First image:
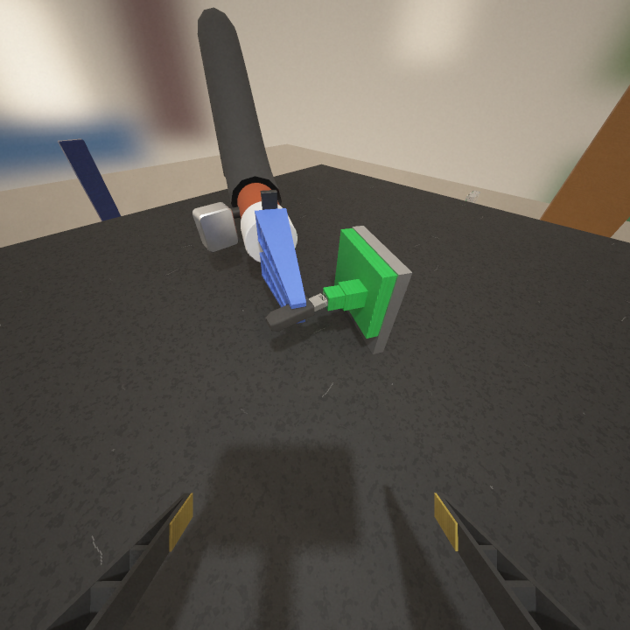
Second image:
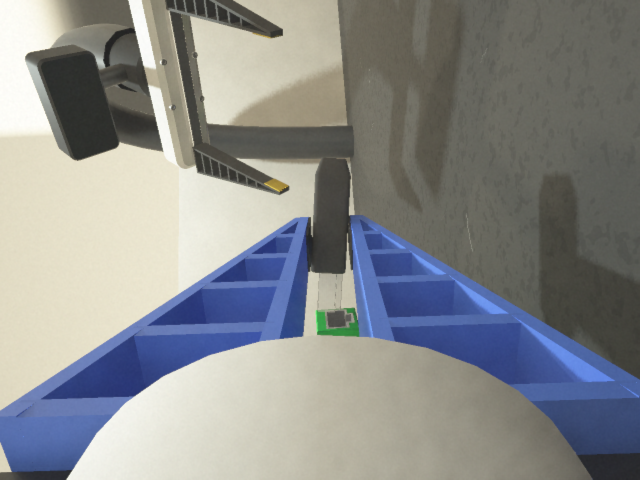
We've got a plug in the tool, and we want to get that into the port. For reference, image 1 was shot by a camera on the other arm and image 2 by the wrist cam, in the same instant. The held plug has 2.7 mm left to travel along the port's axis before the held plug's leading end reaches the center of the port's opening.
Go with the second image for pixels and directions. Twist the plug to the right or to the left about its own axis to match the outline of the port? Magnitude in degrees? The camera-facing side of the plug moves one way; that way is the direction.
3° right

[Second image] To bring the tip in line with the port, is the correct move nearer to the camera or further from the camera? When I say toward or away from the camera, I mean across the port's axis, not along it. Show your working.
The second image: tip at (326, 308), port at (336, 318)
The first image: tip at (324, 299), port at (325, 299)
Let g be the gap along the axis, d the offset away from the second image's camera, and s the offset to the right in the second image
s ≈ -3.8 mm
In the second image it looks 4.2 mm out along the axis: 0.86 g + 0.5 d + 0.01 s = 4.2
In the first image it looks 0.9 mm out along the axis: 0.95 g - 0.22 d + 0.21 s = 0.9
Solving: g = 2.7 mm, d = 3.9 mm
=> nearer

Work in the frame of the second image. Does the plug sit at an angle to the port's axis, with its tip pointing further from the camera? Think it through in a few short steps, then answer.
If it were straight, the plug would be seen about 61° from end-on
It's seen about 74° from end-on
Its tail end leans 74 - 61 = 13° further from the camera, so its tip points nearer to the camera
=> no

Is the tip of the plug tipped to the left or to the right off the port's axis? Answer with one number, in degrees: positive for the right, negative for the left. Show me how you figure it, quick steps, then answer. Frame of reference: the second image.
Tip at (326, 308)
50 mm back along its center line: (332, 176)
If it were straight, that would be at (320, 180)
The difference has a component of 12.9 px to the right
At about 2.79 px/mm, that's 12.9 / 2.79 = 4.6 mm
Its tail end leans asin(4.6 / 50) = 5° that way, so its tip points to the left
=> -5
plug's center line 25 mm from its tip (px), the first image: (300, 309)
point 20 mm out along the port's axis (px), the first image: (305, 302)
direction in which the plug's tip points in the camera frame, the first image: [0.86, -0.40, 0.32]
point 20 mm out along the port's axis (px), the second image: (334, 270)
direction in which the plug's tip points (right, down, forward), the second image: [-0.05, 0.99, 0.13]
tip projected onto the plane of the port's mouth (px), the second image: (326, 314)
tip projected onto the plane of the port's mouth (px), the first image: (327, 298)
